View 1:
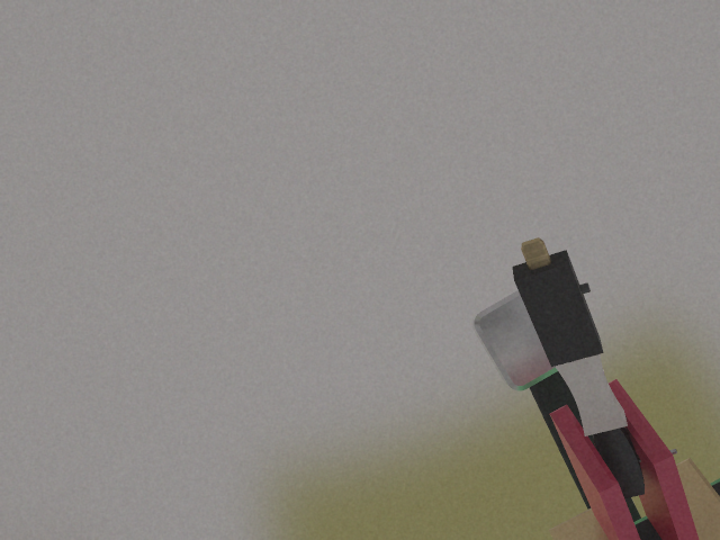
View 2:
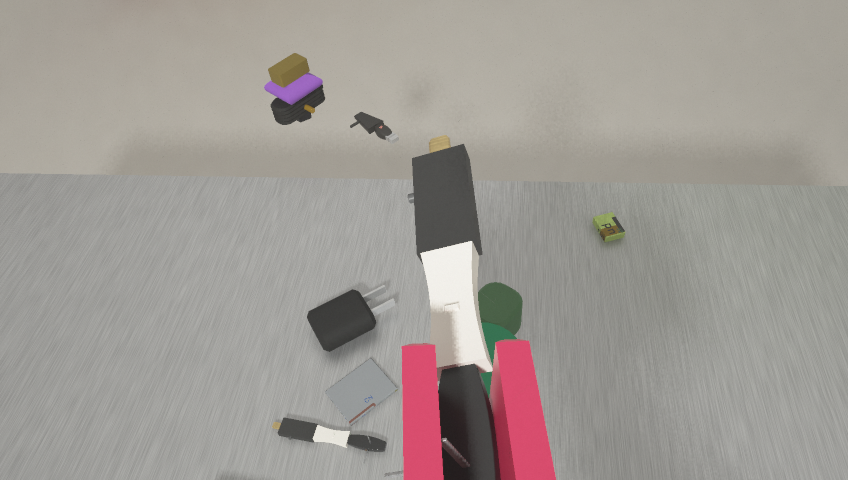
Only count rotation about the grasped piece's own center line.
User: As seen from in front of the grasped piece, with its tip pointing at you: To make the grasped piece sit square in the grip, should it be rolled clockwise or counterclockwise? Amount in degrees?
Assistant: 18 degrees counterclockwise

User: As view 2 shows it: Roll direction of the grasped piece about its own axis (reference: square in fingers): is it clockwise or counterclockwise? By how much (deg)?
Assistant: 18 degrees counterclockwise

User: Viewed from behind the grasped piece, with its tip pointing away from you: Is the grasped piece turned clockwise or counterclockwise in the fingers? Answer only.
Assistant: counterclockwise

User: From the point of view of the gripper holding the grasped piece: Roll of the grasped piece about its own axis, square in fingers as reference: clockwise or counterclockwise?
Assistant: counterclockwise
